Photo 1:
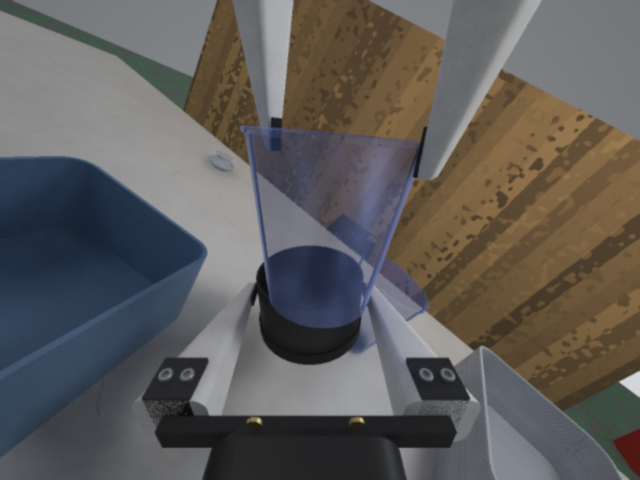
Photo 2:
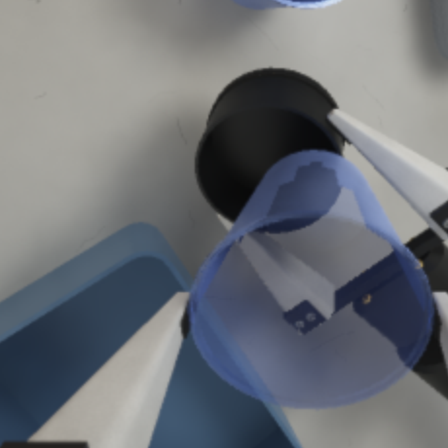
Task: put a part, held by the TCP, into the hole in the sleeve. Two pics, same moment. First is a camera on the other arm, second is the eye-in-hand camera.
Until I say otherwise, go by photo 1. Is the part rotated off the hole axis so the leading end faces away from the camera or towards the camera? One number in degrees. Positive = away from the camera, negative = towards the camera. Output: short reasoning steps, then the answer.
If it were straight, the part would be seen about 49° from end-on
It's seen about 55° from end-on
Its back end leans 55 - 49 = 6° away from the camera, so its leading end points towards the camera
Final answer: -6
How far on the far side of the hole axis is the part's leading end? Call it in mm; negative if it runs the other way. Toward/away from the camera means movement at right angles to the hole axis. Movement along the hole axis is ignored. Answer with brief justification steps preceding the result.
Photo 1: leading end at [318, 293], hole at [309, 271]
Photo 2: leading end at [314, 204], hole at [269, 173]
Let g be the gap along the axis, d the offset away from photo 1's camera, and s the offset to the right in photo 1
s ≈ 4.8 mm
In photo 1 it looks -11.5 mm out along the axis: 0.81 g + 0.59 d - 0.01 s = -11.5
In photo 2 it looks 10.2 mm out along the axis: 0.51 g - 0.5 d - 0.7 s = 10.2
Solving: g = 3.2 mm, d = -23.8 mm
Final answer: -23.8
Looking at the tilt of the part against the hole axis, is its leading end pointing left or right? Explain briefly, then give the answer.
Leading end at [318, 293]
50 mm back along its center line: [327, 204]
If it were straight, that would be at [318, 207]
The difference has a component of 8.7 px right
At about 2.17 px/mm, that's 8.7 / 2.17 = 4.0 mm
Its back end leans asin(4.0 / 50) = 5° that way, so its leading end points left
Final answer: left
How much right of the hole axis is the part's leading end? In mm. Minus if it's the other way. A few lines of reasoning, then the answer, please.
Leading end at [318, 293], hole at [309, 271]
Gap along the axis ≈ 3.3 mm
Pushed straight in, it lands at [318, 297]
Its miss has a component of 8.1 px right
Scale that way ≈ 1.69 px/mm
Offset = 8.1 / 1.69 = 4.8 mm
Final answer: 4.8
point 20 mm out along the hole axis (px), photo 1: [309, 244]
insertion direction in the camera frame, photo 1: [0.00, 0.88, 0.47]
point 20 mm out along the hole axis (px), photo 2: [265, 197]
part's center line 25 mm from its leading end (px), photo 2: [313, 231]
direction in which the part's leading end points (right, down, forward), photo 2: [0.00, -0.42, 0.91]
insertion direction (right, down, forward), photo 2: [0.00, -0.53, 0.85]
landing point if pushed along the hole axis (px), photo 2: [314, 200]
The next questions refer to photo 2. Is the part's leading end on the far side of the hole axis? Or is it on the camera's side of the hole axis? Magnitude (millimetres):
12.0 mm to the far side
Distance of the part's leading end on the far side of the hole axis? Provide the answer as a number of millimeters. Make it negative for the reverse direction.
12.0
